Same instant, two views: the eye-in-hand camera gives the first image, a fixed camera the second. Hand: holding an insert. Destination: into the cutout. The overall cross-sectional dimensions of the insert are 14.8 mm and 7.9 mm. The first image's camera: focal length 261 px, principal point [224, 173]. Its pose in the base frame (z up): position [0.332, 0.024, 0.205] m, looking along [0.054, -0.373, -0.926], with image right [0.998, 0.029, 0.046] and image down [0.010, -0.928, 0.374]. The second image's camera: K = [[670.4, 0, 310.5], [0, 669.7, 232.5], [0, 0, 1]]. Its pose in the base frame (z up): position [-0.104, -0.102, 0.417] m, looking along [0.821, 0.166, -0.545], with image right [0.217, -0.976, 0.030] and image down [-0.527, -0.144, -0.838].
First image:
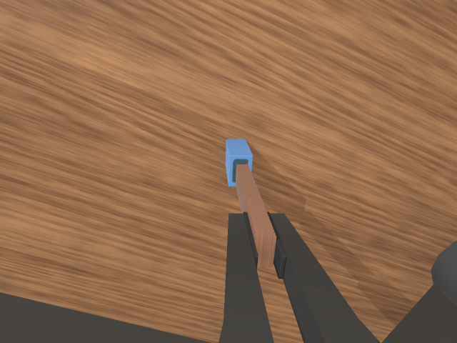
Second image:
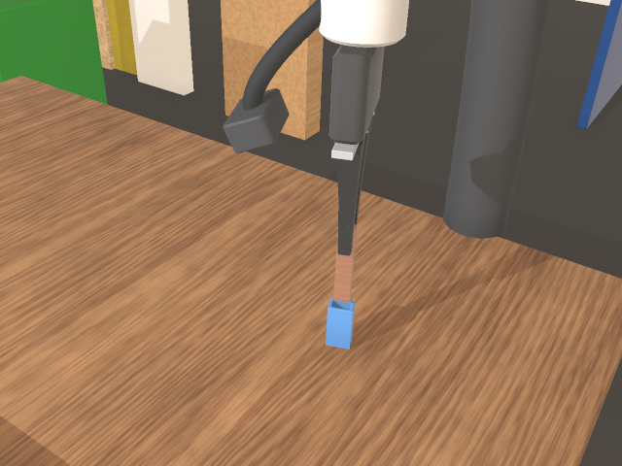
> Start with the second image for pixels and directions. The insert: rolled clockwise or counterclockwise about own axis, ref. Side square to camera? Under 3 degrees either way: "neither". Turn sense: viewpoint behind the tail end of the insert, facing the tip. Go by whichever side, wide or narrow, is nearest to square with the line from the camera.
Clockwise
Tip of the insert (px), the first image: [241, 175]
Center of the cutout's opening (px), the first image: [240, 171]
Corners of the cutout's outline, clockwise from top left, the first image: [233, 159], [248, 159], [247, 183], [232, 183]
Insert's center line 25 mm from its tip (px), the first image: [247, 192]
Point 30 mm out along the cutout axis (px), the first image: [246, 191]
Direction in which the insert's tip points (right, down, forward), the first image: [-0.05, -0.38, 0.92]
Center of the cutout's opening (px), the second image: [341, 304]
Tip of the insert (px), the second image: [342, 298]
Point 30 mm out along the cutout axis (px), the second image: [343, 277]
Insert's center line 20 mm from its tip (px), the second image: [343, 280]
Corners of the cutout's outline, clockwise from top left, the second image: [333, 299], [352, 302], [350, 309], [331, 306]
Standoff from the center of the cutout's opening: 6.4 mm
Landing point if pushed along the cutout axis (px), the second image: [341, 304]
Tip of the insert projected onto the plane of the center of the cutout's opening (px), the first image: [240, 171]
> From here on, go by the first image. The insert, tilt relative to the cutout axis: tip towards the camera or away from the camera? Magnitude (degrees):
0 degrees
